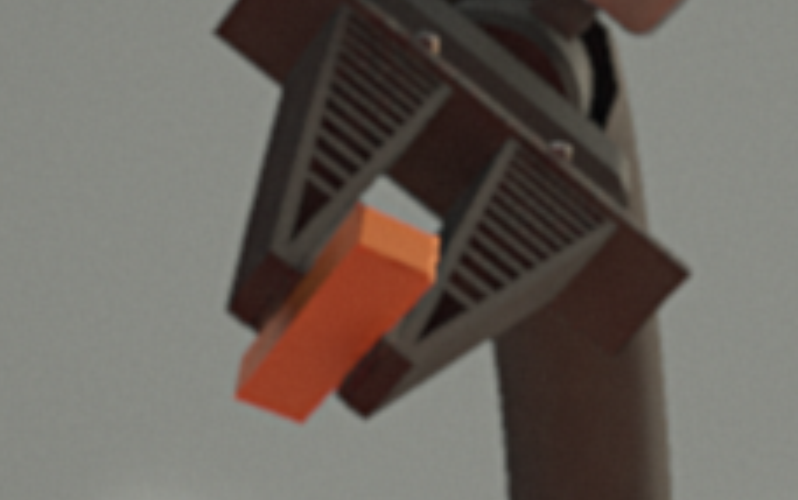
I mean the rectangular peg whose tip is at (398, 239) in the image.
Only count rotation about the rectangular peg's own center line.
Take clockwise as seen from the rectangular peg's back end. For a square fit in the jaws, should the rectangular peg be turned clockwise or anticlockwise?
Anticlockwise
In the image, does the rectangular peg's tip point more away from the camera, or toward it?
Toward
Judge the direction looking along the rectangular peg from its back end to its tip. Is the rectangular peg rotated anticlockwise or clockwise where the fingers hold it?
Clockwise
